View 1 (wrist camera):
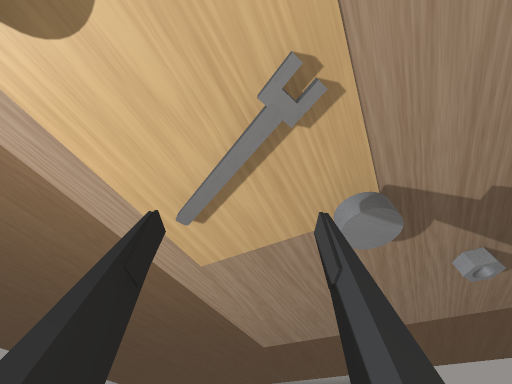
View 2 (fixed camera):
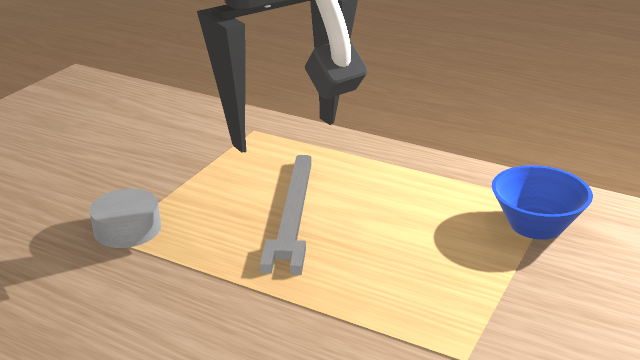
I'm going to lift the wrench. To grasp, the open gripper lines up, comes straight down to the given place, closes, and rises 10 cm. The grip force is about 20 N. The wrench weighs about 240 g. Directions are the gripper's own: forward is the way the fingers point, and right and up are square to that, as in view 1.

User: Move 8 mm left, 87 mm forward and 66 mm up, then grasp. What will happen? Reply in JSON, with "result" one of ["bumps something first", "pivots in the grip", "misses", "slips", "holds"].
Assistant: {"result": "bumps something first"}

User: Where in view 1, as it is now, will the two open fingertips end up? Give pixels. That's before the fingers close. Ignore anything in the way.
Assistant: (172, 60) and (294, 60)

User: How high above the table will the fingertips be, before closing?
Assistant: 4 mm

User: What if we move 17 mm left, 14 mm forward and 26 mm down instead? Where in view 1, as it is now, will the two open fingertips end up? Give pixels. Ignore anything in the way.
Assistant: (155, 233) and (279, 234)

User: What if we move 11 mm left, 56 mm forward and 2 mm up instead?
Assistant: (173, 165) and (285, 166)
